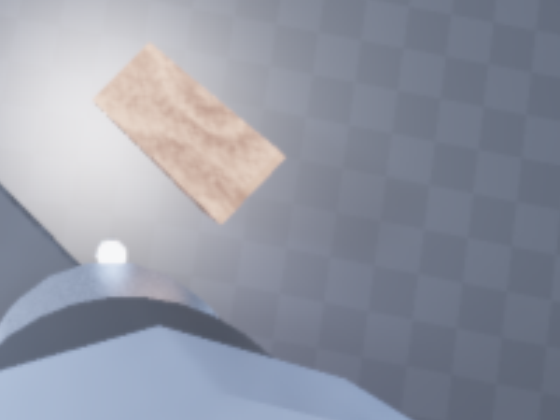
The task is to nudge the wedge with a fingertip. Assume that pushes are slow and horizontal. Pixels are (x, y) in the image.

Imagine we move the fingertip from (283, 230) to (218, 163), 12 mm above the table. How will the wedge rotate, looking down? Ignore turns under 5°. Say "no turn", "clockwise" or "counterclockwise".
no turn
